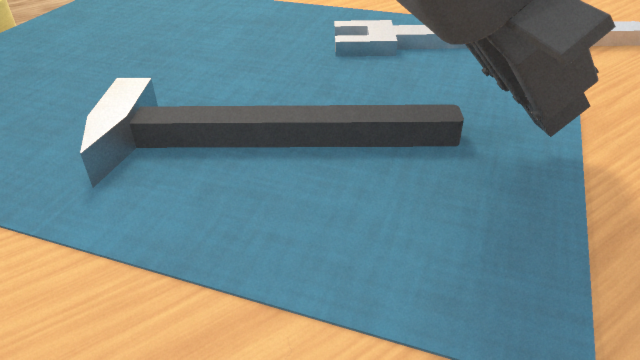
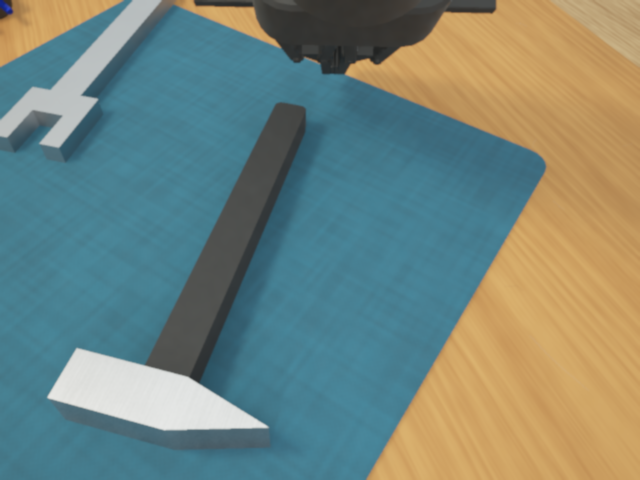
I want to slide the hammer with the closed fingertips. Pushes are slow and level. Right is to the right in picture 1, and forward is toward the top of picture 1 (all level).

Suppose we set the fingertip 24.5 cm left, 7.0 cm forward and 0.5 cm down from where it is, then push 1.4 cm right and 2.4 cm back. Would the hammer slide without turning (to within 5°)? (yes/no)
yes
